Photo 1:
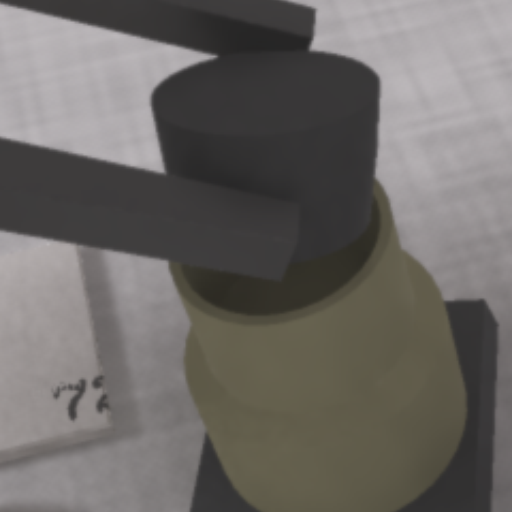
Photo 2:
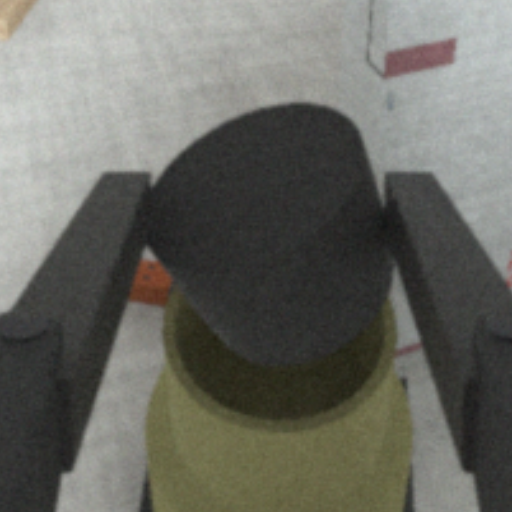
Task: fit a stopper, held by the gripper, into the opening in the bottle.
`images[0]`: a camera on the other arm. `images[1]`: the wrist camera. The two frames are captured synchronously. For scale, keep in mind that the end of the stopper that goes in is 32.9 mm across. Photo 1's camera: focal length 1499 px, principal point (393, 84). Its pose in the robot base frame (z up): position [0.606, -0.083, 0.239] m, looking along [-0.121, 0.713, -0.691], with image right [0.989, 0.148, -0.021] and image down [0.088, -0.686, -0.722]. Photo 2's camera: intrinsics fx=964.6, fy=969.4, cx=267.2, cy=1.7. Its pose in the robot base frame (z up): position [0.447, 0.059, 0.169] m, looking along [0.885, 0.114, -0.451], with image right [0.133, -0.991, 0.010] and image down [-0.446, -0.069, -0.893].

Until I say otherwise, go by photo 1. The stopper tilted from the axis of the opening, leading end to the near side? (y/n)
yes
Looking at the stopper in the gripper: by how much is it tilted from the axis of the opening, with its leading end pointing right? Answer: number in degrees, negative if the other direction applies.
-13
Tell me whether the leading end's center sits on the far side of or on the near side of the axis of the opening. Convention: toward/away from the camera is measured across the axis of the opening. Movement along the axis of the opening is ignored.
near side
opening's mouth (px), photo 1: (279, 232)
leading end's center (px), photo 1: (276, 220)
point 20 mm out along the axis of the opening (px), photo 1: (250, 147)
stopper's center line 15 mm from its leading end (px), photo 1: (269, 132)
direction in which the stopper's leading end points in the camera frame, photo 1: [0.05, 0.93, 0.37]
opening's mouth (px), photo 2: (279, 322)
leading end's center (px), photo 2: (303, 285)
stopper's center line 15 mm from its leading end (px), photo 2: (268, 215)
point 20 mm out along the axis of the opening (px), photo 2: (280, 236)
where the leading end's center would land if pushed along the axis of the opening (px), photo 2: (302, 314)
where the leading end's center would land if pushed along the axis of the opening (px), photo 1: (286, 249)
